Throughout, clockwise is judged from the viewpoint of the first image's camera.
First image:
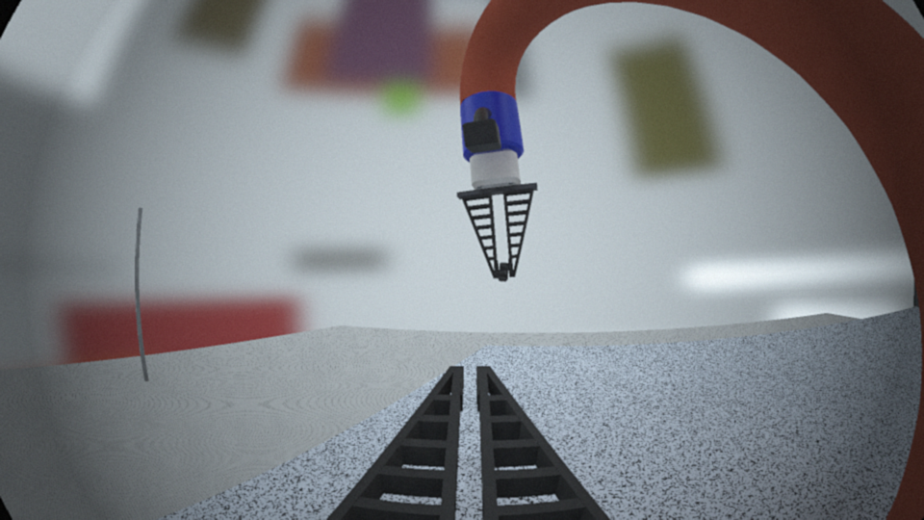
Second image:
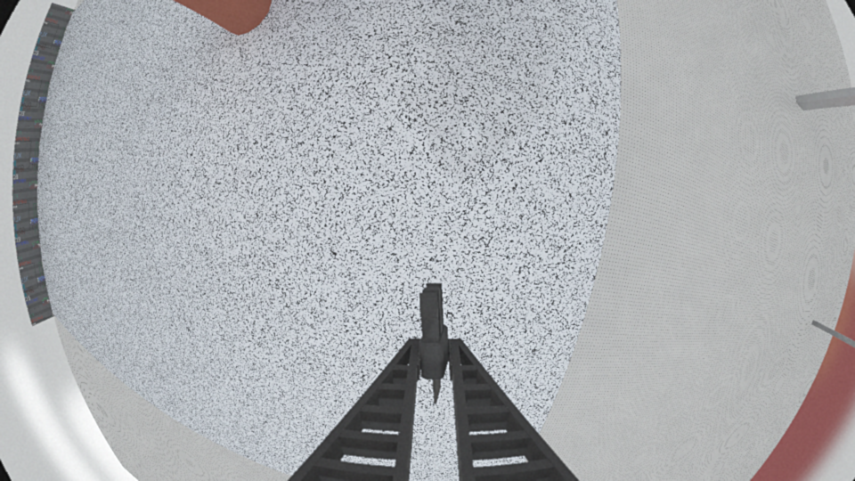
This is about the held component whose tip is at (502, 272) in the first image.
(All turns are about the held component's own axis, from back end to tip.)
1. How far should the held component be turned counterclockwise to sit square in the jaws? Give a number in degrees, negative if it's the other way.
10
